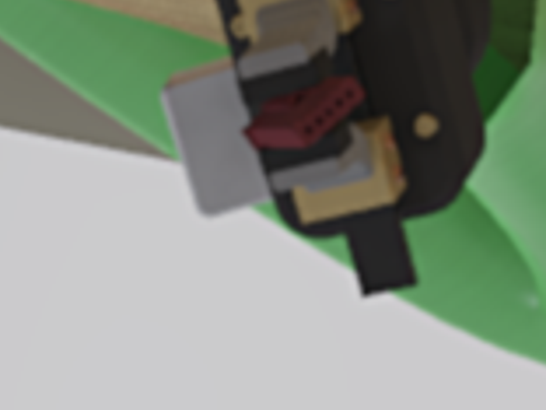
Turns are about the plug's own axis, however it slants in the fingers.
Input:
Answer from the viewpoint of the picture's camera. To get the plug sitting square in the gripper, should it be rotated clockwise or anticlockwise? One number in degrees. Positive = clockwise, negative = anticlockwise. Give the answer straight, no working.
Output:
+20

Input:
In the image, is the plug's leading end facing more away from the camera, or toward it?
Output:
toward

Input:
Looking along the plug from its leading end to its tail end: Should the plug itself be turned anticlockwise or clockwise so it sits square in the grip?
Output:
clockwise

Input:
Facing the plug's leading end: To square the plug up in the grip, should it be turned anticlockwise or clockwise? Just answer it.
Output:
clockwise

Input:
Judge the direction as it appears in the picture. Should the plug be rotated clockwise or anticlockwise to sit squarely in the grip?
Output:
clockwise
